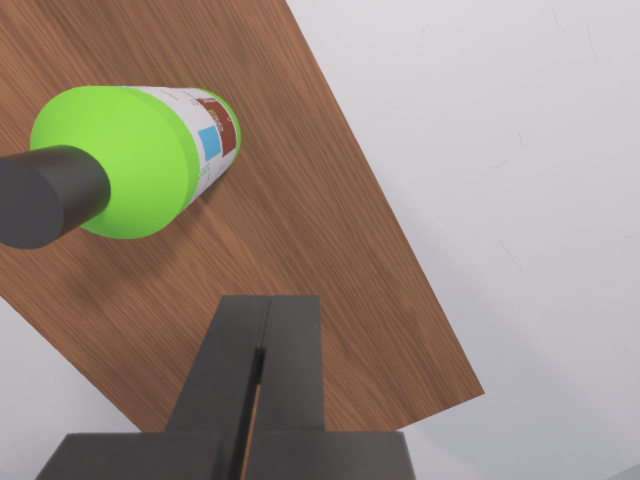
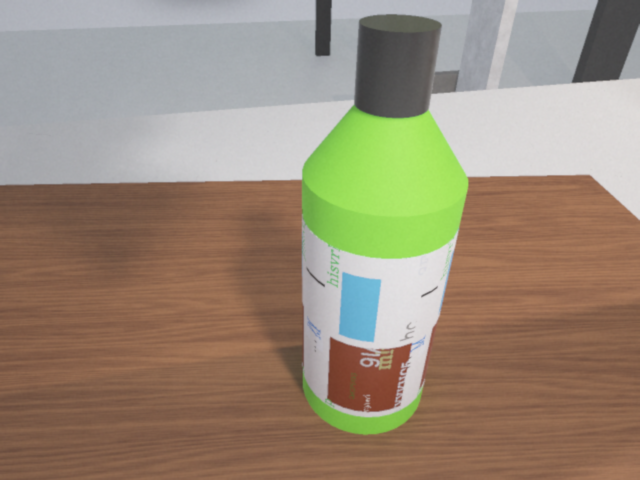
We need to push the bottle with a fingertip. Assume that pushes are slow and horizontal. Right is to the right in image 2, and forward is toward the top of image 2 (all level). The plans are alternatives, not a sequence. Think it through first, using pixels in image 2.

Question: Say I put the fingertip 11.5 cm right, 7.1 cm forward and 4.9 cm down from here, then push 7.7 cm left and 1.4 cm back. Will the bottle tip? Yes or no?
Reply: Center of mass: (372, 276)
Path: (541, 95) to (348, 105)
The push is 16.1 cm up, and the edge of the base is 3.3 cm past the center of mass.
Tipping takes table friction over about 0.2, and most tables have more.
Answer: Yes

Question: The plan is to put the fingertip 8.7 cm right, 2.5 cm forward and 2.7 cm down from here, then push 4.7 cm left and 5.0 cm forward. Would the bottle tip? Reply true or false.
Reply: Center of mass: (372, 276)
Path: (525, 72) to (353, 29)
The push is 18.3 cm up, and the edge of the base is 3.3 cm past the center of mass.
Tipping takes table friction over about 0.2, and most tables have more.
Answer: true
